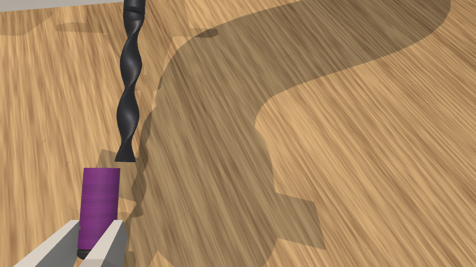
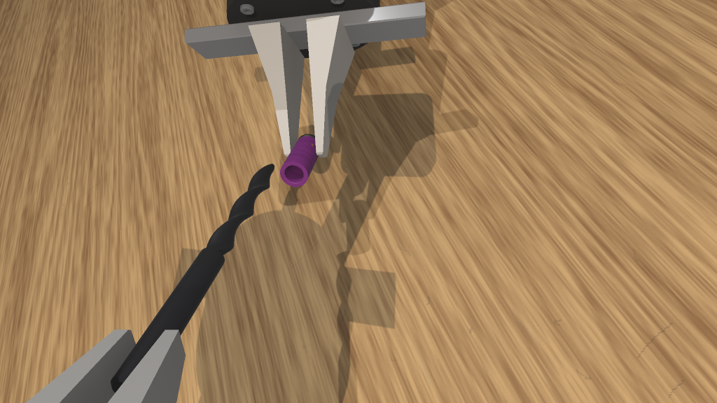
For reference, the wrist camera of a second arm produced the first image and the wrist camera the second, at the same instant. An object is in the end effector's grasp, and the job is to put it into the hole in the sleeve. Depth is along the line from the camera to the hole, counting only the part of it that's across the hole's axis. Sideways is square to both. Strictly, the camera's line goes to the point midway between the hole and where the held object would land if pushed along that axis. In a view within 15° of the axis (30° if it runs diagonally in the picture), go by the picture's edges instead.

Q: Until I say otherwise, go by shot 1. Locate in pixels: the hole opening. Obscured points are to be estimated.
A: [102, 168]

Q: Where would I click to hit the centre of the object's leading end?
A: [125, 161]

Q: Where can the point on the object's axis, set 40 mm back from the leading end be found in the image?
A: [132, 34]

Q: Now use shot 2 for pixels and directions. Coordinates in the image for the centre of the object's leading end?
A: [268, 170]

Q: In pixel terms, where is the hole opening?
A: [293, 174]

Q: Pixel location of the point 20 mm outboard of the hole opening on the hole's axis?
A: [277, 204]

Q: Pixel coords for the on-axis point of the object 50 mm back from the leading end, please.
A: [208, 263]

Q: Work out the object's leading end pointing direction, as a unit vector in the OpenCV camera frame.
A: [0.13, -0.53, 0.84]

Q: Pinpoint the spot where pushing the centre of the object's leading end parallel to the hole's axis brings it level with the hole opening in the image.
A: [270, 168]

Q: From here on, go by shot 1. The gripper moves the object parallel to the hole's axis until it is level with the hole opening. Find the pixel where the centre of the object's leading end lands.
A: [125, 167]

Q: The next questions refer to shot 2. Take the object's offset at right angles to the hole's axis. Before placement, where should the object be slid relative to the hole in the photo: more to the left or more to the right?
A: It should be slid more to the right.

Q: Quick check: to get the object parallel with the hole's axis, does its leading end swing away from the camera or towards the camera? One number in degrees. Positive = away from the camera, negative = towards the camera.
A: 0
